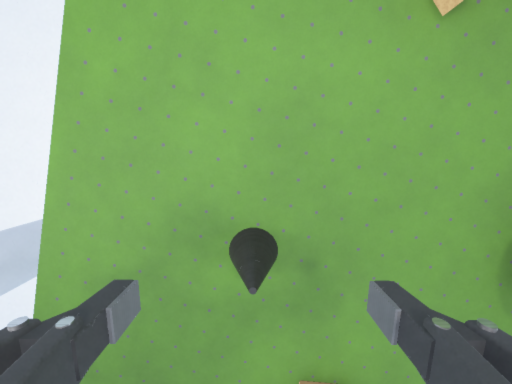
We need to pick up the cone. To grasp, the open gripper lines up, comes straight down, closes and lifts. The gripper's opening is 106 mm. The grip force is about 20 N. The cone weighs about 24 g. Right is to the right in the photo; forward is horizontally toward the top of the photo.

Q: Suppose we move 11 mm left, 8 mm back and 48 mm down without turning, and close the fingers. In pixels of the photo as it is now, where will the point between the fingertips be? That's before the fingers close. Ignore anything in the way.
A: (238, 260)

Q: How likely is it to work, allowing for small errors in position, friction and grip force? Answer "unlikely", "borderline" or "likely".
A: likely
